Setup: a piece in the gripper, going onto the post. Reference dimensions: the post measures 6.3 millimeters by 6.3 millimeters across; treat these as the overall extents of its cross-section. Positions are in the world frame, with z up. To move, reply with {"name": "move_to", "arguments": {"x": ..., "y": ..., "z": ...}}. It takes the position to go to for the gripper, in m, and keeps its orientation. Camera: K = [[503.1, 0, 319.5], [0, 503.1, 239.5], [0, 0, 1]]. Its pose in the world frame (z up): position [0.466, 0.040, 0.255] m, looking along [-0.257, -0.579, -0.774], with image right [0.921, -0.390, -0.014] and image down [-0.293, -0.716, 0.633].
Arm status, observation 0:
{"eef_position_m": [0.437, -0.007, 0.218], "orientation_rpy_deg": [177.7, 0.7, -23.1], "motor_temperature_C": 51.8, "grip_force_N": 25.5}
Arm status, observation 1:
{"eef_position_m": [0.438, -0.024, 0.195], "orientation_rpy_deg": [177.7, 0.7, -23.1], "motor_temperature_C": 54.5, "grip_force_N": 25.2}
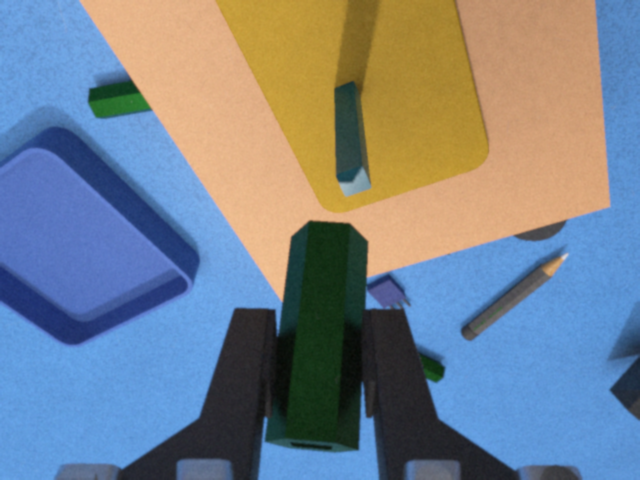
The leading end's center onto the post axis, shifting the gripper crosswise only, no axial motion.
{"name": "move_to", "arguments": {"x": 0.444, "y": -0.024, "z": 0.195}}
